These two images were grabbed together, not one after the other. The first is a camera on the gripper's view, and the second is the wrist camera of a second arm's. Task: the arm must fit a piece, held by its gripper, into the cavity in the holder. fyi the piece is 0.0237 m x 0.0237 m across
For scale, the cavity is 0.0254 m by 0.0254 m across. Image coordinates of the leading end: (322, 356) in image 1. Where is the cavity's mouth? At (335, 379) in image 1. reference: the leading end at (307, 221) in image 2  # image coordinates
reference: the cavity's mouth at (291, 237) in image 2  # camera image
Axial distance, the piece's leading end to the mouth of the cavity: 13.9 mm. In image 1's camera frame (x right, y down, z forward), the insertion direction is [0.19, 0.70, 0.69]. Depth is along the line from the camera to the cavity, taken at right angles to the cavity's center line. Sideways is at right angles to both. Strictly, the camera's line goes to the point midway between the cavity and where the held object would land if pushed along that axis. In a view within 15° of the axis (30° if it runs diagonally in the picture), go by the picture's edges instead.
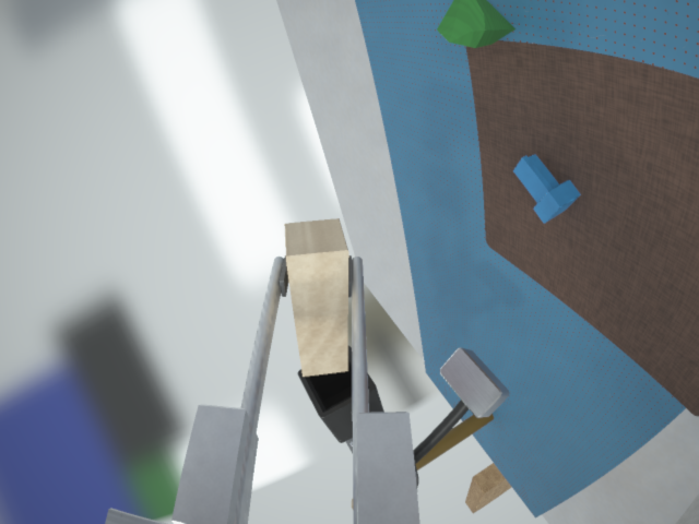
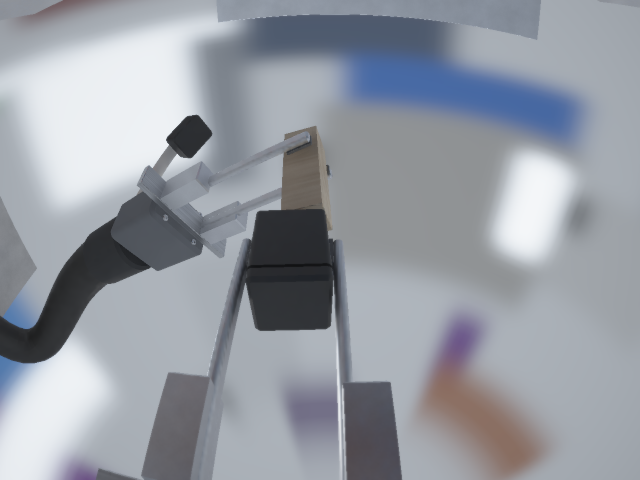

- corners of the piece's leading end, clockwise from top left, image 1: (299, 343), (340, 338), (346, 370), (303, 376)
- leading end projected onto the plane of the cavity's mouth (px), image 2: (308, 236)
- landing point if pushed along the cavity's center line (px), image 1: (328, 368)
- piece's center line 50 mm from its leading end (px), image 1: (317, 290)

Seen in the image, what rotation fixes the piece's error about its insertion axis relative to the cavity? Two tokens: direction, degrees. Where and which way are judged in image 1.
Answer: anticlockwise 17.0

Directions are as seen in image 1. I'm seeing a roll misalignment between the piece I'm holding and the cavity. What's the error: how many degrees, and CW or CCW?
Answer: 17.0° CW

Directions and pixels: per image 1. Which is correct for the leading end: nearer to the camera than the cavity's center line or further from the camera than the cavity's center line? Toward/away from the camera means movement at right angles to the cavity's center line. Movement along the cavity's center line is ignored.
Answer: further

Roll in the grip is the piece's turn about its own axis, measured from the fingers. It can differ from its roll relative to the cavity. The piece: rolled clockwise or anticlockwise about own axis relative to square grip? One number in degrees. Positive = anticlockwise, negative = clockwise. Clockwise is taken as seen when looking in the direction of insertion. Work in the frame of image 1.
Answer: 9.7

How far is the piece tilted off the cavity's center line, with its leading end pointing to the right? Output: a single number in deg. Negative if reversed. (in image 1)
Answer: -13.1
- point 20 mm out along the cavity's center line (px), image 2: (292, 216)

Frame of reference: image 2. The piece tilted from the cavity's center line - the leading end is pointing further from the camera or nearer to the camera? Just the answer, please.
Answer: further

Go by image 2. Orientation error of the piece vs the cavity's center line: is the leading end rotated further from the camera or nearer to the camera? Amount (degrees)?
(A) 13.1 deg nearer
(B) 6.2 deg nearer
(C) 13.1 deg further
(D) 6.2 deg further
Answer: C
